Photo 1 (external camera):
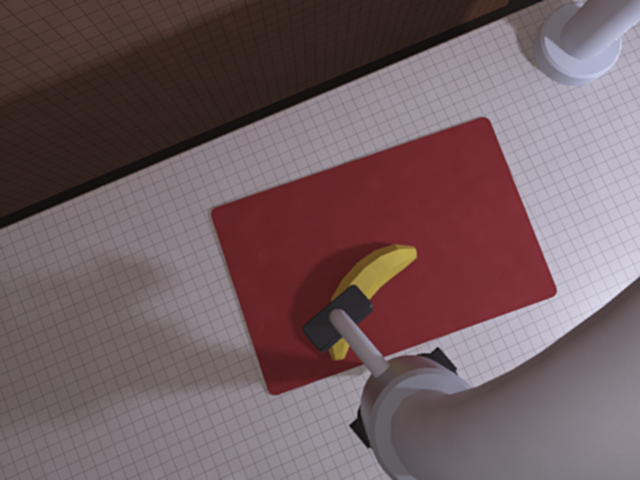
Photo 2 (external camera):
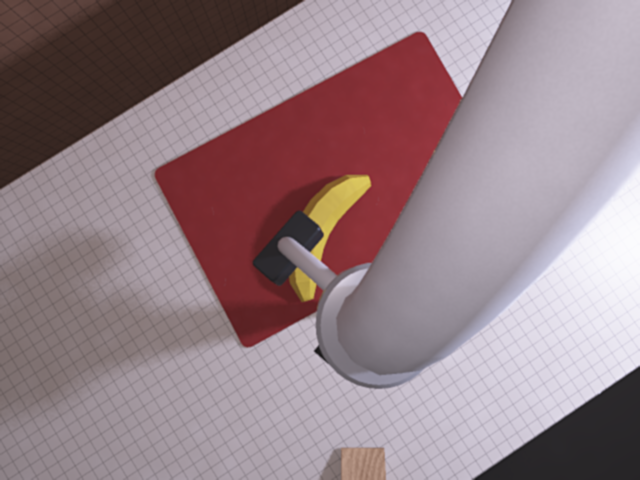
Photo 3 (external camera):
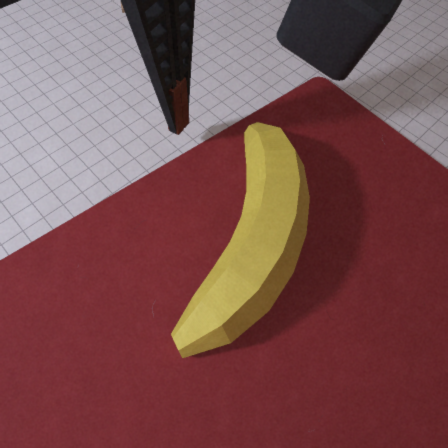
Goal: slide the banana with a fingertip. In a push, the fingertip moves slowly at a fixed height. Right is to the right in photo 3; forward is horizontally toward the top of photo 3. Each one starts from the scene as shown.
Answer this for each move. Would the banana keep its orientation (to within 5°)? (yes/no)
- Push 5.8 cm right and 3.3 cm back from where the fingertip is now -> no
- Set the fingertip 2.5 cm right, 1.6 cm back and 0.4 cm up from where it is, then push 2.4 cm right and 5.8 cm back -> no
